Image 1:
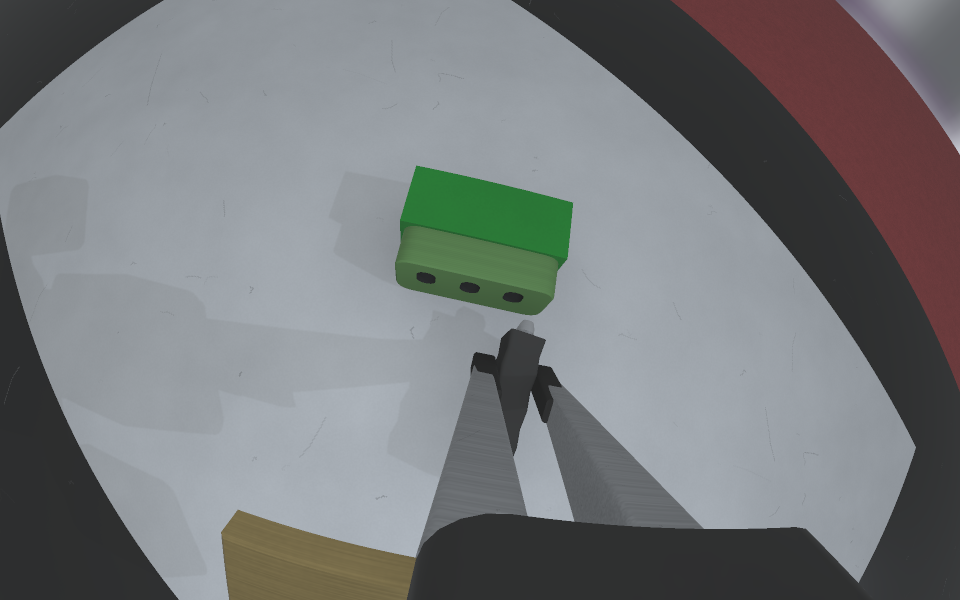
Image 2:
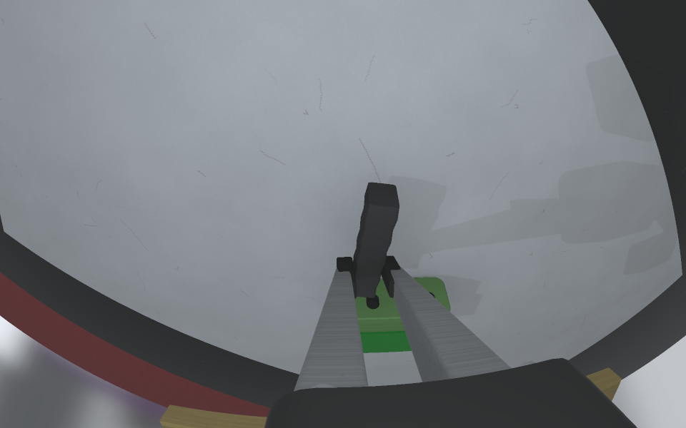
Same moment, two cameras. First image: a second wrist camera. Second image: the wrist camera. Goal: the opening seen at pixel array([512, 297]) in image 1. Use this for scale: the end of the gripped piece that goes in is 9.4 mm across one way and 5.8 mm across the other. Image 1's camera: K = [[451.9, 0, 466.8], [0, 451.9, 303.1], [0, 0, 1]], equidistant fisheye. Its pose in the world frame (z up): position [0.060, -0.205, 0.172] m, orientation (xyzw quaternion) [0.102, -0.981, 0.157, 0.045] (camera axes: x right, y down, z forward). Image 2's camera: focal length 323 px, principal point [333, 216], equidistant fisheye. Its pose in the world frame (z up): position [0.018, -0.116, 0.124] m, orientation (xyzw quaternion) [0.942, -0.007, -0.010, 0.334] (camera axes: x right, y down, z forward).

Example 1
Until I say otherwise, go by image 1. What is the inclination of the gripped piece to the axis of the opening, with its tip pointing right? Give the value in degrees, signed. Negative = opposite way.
5.9
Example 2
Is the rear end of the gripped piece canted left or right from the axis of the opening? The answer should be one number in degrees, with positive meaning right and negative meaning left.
-5.9
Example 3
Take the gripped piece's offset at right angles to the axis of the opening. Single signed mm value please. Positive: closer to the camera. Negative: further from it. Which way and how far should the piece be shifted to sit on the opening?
2
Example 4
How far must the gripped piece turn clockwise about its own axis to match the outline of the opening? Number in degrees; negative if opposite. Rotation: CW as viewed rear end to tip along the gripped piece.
-2.2
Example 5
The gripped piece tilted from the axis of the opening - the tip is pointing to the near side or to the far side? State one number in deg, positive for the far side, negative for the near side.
1.6
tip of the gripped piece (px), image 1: [527, 322]
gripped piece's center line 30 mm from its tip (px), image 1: [505, 401]
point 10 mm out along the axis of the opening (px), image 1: [508, 323]
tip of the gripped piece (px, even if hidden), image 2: [360, 291]
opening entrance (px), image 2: [372, 301]
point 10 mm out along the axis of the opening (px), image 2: [373, 290]
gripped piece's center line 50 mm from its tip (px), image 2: [377, 221]
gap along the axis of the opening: 8 mm
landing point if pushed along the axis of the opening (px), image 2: [360, 300]
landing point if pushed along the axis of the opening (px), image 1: [530, 302]
